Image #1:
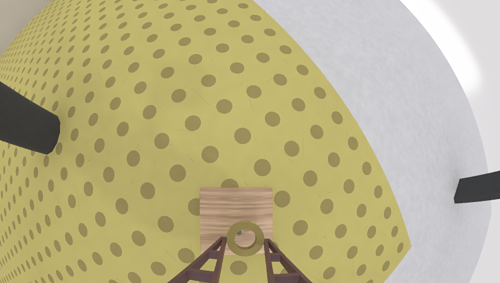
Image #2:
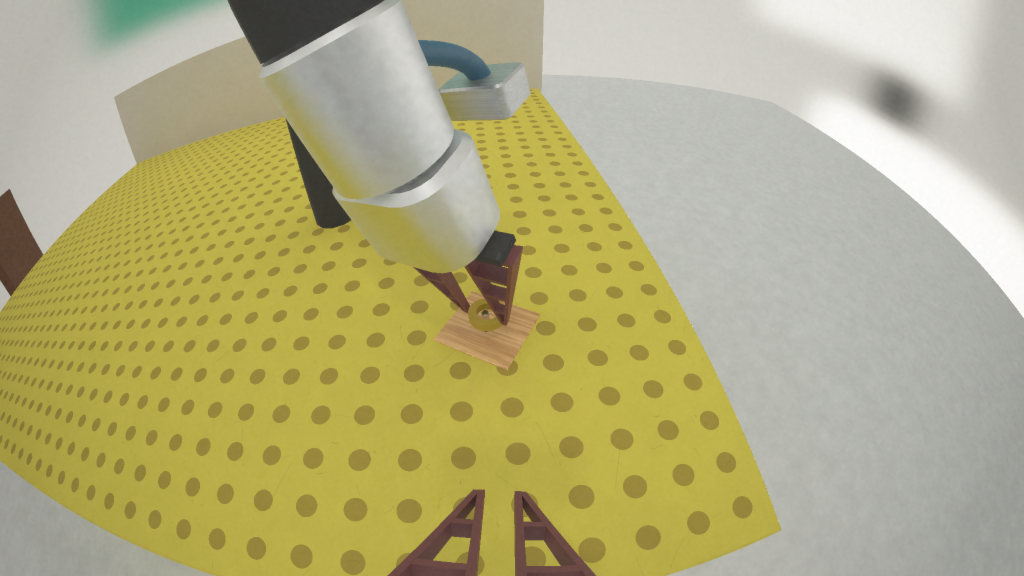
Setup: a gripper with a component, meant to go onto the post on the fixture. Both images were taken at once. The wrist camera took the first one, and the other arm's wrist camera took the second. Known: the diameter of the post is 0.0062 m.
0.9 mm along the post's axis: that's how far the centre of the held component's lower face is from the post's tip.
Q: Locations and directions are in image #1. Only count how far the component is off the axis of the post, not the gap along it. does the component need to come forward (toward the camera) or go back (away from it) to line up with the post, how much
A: forward, 6 mm
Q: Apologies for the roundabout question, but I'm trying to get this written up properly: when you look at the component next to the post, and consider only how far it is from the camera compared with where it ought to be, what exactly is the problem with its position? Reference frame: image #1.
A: It's too far from the camera
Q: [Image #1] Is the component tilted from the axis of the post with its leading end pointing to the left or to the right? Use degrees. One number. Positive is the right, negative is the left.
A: 0.0
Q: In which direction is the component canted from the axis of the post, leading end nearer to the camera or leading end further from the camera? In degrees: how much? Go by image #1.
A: 0.0°
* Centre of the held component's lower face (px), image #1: (244, 237)
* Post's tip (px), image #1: (239, 232)
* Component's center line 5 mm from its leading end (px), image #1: (245, 239)
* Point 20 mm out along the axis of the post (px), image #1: (241, 239)
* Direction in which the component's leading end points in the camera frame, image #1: [-0.13, 0.24, 0.96]
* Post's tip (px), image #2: (485, 312)
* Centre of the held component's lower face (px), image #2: (487, 317)
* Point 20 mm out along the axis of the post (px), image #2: (483, 293)
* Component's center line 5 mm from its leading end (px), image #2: (487, 312)
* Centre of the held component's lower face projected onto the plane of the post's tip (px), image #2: (487, 318)
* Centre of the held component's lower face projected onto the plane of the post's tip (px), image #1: (244, 237)
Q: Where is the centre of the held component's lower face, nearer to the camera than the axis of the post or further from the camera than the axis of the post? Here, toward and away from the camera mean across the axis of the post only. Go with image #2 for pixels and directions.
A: Nearer
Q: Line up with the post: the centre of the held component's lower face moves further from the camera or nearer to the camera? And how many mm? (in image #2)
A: Further, 6 mm
